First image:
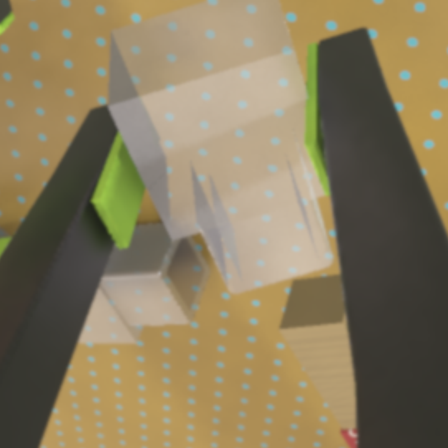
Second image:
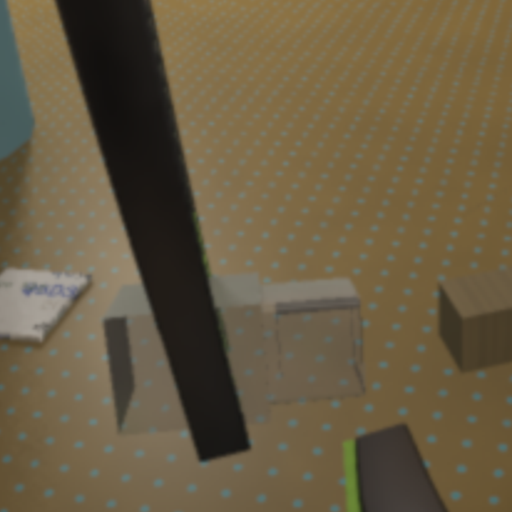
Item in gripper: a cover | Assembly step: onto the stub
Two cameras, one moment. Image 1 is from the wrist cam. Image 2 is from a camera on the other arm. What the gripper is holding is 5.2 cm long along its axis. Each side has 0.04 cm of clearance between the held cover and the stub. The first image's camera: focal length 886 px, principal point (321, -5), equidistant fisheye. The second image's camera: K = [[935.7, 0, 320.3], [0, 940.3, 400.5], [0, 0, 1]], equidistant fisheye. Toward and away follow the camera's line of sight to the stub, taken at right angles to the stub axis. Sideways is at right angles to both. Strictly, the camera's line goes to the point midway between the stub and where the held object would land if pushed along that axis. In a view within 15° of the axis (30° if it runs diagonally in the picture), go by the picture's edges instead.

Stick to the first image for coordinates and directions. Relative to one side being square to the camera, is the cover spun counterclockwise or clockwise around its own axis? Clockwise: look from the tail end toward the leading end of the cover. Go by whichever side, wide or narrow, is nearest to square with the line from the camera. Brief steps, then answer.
Across its leading end, its midline runs from (224, 258) to (324, 229)
Square to the camera, that would run from (225, 263) to (323, 225)
So it's rolled about 7° clockwise
Answer: Clockwise
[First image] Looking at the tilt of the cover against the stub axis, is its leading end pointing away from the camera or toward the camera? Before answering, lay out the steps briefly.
If it were straight, the cover would be seen about 53° from end-on
It's seen about 46° from end-on
Its tail end leans 53 - 46 = 7° toward the camera, so its leading end points away from the camera
Answer: Away
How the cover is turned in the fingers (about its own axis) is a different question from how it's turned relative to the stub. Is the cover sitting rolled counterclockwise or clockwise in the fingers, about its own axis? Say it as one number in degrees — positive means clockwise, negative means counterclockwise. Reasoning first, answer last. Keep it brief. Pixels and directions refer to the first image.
Across its leading end, its midline runs from (224, 258) to (324, 229)
Square in the fingers, that would run from (224, 253) to (325, 234)
So it's rolled about 8° counterclockwise
Answer: -8
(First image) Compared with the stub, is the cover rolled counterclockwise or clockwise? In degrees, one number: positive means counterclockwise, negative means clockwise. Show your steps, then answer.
Across its leading end, its midline runs from (224, 258) to (324, 229)
Matched to the stub, that would run from (226, 245) to (325, 242)
So it's rolled about 21° counterclockwise
Answer: 21
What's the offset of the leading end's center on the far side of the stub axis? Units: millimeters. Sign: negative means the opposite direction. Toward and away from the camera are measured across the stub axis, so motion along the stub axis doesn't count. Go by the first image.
-2.8
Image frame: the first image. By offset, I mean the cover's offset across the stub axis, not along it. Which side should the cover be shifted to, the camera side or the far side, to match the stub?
The far side, 2.8 mm.
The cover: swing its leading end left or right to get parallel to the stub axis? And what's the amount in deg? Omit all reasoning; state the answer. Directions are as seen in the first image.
Right, 6 deg
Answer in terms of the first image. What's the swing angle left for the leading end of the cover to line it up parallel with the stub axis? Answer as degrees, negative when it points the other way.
-6
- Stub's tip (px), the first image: (316, 300)
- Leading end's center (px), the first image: (274, 244)
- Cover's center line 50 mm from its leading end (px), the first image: (198, 47)
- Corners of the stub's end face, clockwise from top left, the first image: (292, 279), (353, 272), (342, 322), (278, 329)
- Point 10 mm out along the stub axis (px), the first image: (299, 270)
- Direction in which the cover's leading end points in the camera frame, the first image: [0.23, 0.84, 0.49]
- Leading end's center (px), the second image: (356, 335)
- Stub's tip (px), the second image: (450, 327)
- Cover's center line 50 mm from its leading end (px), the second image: (128, 355)
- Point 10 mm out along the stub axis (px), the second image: (408, 336)
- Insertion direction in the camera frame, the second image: [0.97, -0.22, 0.13]
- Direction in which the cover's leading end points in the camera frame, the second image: [0.99, -0.09, 0.05]
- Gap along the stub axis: 21.6 mm
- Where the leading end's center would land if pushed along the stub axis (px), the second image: (450, 315)
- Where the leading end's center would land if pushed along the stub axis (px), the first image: (313, 312)
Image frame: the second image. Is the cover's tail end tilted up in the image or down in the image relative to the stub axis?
Up
